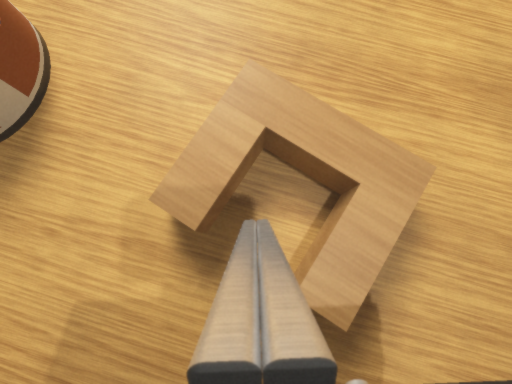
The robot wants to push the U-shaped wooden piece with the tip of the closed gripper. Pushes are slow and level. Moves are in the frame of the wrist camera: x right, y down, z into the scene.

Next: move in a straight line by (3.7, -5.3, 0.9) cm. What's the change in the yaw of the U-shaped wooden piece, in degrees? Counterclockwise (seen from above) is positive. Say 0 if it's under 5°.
0

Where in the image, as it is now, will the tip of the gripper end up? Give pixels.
(337, 115)

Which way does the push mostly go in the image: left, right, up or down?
up

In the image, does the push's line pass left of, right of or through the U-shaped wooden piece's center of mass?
Through it

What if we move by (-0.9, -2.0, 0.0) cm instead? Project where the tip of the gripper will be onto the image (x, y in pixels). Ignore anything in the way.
(235, 189)

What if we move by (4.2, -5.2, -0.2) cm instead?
(358, 111)

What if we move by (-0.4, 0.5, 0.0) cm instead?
(246, 247)

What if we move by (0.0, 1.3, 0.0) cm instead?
(256, 265)
